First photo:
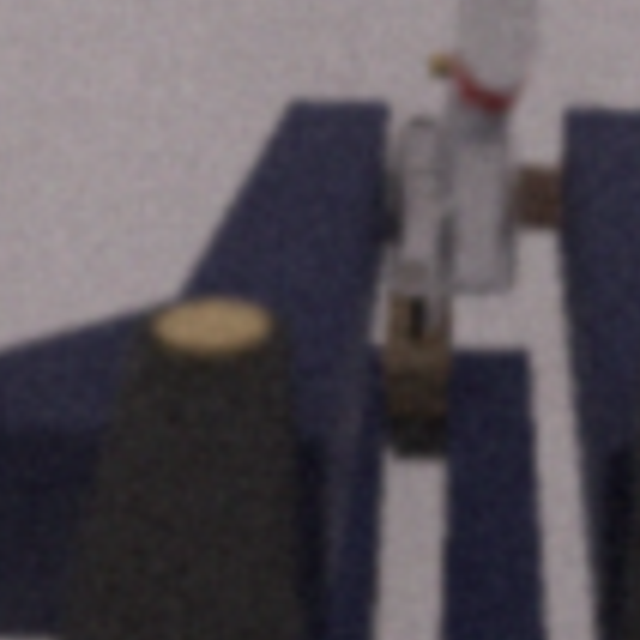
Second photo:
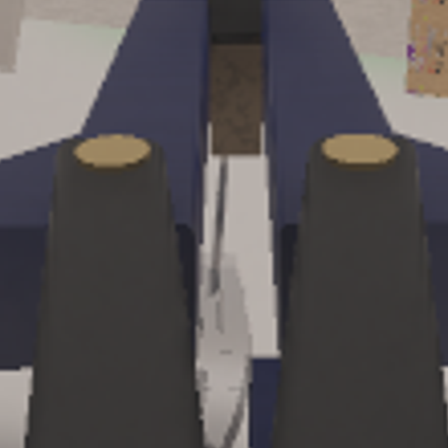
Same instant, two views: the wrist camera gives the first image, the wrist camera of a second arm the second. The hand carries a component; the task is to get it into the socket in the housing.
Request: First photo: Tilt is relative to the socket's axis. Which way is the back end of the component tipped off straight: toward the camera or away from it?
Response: The back end is tipped toward the camera.
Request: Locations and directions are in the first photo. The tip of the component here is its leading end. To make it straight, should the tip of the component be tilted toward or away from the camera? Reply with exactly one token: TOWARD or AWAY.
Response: TOWARD
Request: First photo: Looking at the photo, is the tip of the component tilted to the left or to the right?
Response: To the left.
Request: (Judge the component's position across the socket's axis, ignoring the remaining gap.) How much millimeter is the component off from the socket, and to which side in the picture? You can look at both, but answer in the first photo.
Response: 1.2 mm to the right
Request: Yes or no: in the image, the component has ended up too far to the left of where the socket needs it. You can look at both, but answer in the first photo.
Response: No
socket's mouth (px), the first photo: [417, 309]
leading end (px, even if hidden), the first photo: [432, 302]
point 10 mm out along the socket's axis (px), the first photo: [414, 254]
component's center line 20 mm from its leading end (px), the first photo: [452, 217]
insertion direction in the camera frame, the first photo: [0.00, 0.48, 0.88]
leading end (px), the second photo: [224, 160]
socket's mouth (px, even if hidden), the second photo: [236, 143]
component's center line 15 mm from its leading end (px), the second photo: [212, 302]
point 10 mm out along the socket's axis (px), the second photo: [236, 235]
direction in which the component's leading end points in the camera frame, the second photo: [0.08, -0.99, -0.11]
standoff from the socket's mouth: 1.7 mm
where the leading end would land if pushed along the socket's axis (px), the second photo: [224, 143]
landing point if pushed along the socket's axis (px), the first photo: [432, 311]
